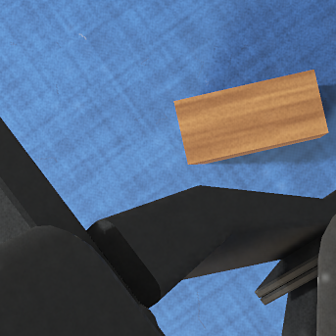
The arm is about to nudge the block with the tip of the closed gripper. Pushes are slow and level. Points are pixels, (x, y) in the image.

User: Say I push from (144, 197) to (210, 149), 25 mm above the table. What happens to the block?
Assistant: It slides along with almost no turn.
